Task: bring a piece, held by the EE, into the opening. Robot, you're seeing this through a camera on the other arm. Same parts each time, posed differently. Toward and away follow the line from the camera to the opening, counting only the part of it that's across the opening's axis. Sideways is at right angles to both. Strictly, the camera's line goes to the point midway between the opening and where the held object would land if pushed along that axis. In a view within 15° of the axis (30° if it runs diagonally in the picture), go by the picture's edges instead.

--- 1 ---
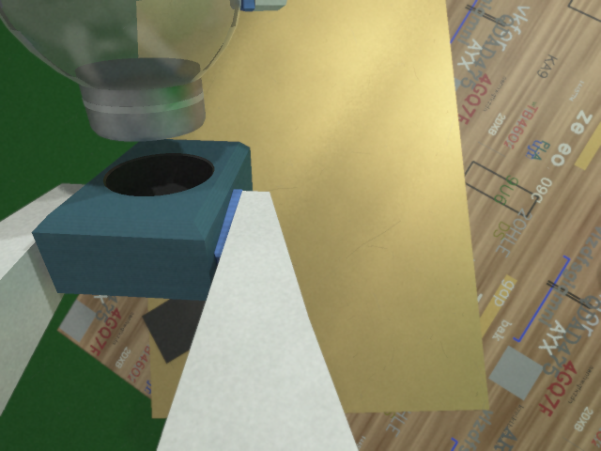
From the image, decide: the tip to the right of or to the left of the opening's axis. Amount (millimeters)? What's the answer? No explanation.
0.0 mm

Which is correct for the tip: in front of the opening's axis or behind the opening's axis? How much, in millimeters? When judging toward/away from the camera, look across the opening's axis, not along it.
0.0 mm
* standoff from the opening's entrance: 10.4 mm

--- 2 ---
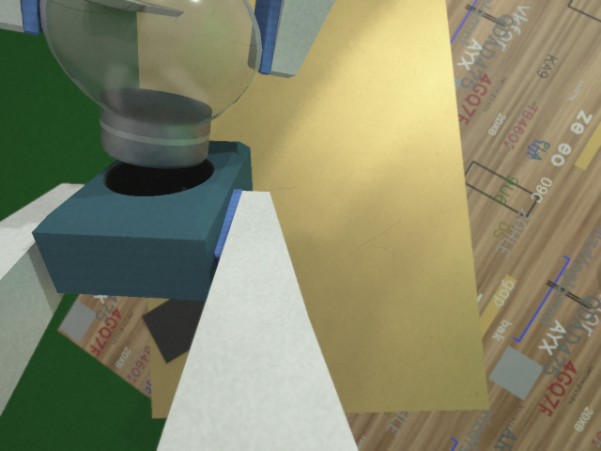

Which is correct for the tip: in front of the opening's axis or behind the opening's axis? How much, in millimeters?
behind, 4.0 mm
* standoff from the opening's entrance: 3.3 mm

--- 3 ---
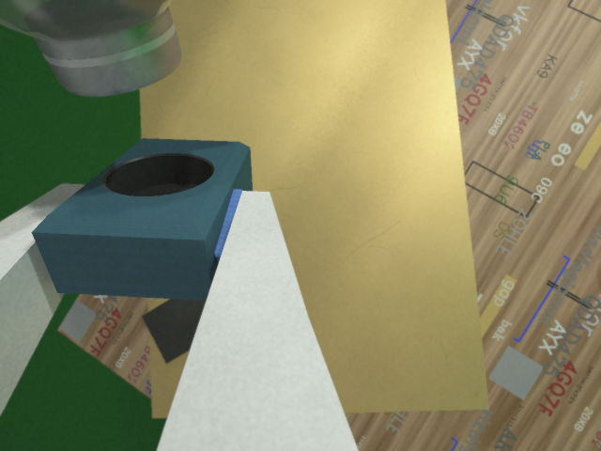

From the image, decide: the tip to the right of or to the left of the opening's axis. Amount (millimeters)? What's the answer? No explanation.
left, 2.8 mm

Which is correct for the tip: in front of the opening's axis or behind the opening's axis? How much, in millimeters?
in front, 0.9 mm
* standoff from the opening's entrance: 21.0 mm

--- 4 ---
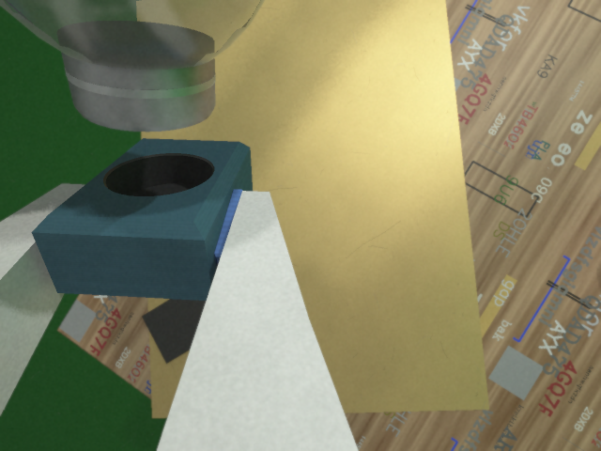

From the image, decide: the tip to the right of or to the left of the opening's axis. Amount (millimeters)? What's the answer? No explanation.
right, 0.2 mm

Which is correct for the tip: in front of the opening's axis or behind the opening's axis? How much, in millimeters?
in front, 12.4 mm
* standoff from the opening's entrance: 16.9 mm

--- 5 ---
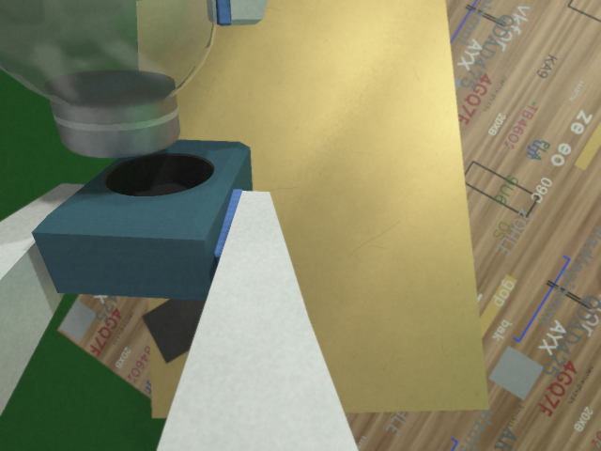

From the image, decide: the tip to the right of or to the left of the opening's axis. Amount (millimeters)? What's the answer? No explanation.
left, 5.5 mm
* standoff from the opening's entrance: 8.1 mm

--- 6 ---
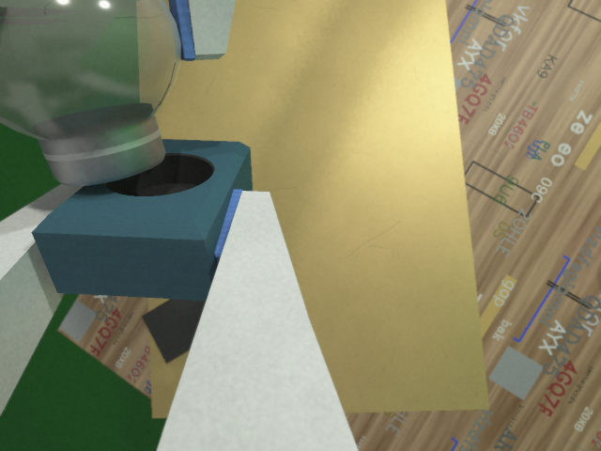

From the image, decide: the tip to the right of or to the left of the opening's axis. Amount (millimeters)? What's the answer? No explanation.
left, 8.7 mm
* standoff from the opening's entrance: 1.7 mm

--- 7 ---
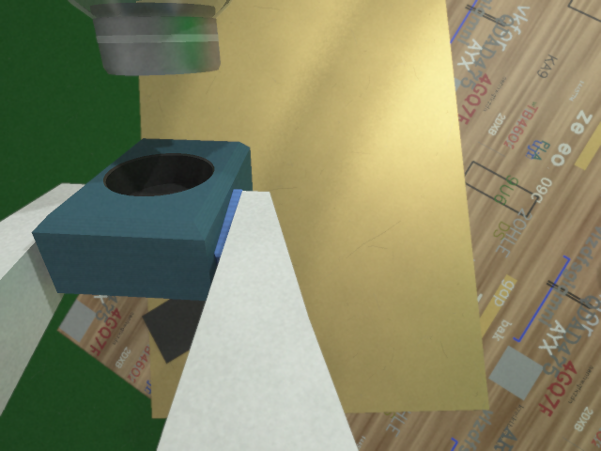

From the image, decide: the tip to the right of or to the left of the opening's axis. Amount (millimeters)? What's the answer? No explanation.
right, 4.4 mm

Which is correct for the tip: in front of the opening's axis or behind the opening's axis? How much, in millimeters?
behind, 2.5 mm
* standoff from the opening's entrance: 19.8 mm

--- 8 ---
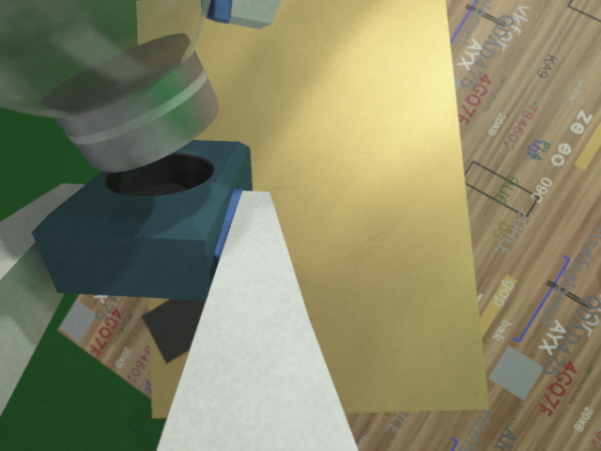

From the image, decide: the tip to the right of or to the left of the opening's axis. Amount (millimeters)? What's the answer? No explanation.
right, 0.8 mm

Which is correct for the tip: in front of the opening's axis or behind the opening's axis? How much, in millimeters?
in front, 18.8 mm
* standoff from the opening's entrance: 14.2 mm
